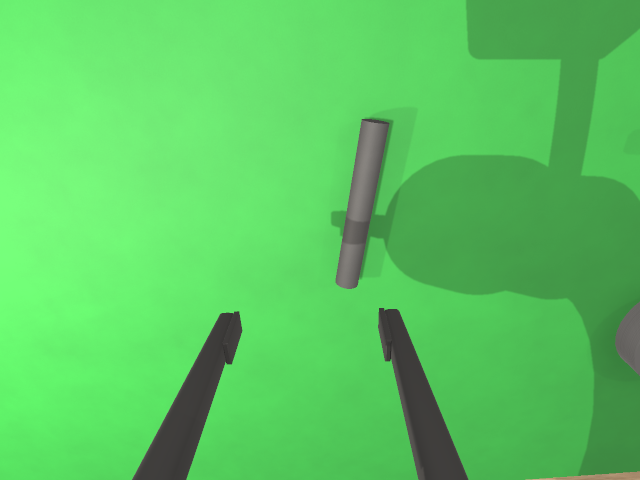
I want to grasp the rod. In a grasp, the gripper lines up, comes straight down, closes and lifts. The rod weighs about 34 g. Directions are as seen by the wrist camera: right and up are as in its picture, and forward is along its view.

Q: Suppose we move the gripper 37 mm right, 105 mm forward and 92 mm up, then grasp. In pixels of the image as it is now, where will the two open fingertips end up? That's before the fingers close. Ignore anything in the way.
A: (323, 162) and (405, 159)

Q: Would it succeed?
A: Yes

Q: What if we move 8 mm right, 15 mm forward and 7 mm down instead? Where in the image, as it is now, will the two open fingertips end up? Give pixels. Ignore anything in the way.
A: (264, 329) and (389, 326)

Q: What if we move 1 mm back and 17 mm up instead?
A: (240, 282) and (378, 279)
